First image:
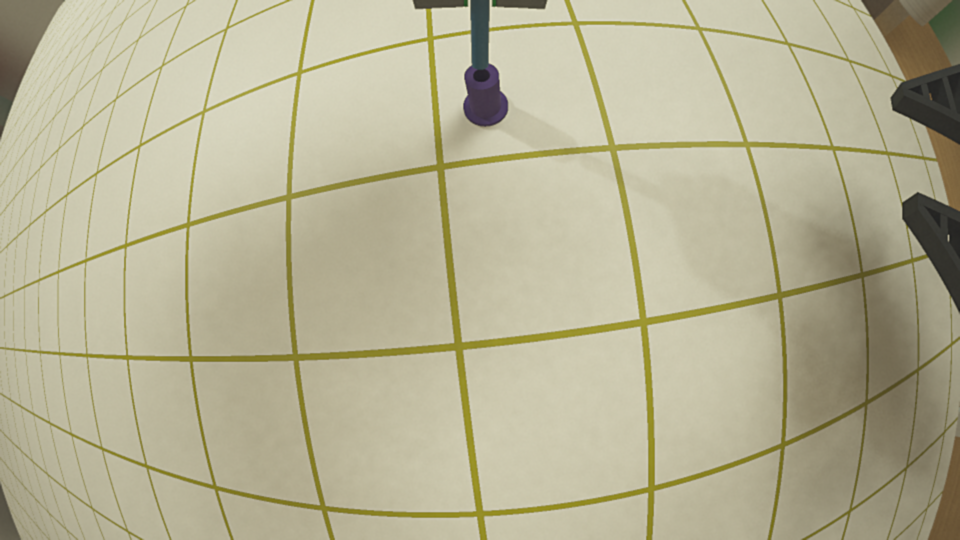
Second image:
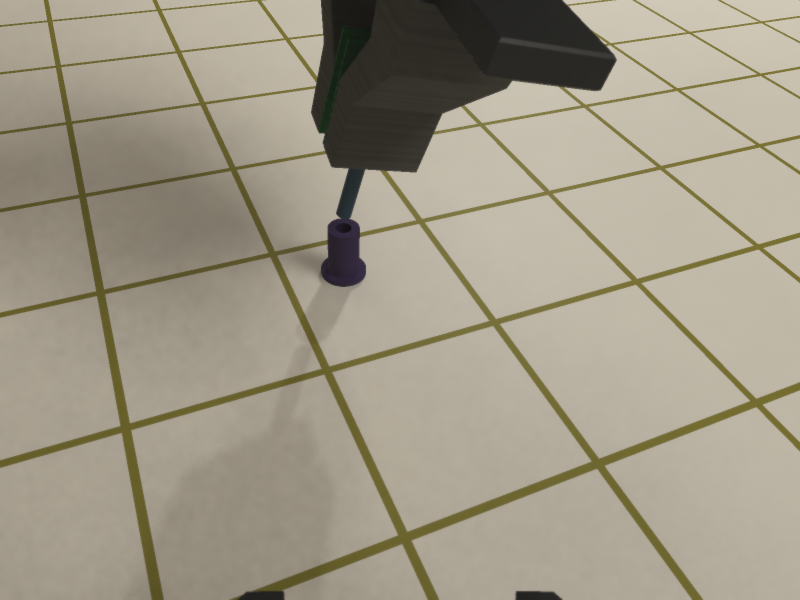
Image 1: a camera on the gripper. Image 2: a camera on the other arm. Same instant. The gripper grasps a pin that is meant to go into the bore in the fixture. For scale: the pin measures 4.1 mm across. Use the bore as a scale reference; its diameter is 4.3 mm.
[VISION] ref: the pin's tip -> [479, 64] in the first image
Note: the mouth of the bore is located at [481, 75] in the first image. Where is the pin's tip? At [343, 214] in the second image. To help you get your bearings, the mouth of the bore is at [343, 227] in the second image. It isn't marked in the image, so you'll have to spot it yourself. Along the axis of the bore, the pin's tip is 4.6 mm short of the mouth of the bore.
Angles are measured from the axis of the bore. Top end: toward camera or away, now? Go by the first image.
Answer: away
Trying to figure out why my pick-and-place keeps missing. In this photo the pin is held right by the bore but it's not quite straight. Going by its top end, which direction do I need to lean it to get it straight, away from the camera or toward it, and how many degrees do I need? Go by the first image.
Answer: Toward the camera, 11.8°
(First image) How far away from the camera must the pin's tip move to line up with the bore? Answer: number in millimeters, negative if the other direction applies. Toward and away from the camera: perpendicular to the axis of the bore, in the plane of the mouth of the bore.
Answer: 0
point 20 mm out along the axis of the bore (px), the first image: [473, 20]
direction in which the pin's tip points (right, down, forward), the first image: [0.00, 0.32, 0.95]
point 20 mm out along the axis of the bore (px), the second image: [343, 164]
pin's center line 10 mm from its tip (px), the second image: [352, 184]
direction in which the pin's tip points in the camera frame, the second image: [-0.28, 0.69, 0.67]
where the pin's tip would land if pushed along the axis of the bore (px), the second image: [343, 227]
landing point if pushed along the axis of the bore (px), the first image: [481, 75]
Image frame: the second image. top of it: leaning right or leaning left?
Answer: right
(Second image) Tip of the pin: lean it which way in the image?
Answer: Right
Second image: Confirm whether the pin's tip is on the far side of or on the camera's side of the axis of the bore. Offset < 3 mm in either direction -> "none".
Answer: none
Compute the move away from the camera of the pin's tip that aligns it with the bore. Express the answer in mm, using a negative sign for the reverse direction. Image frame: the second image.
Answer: 0
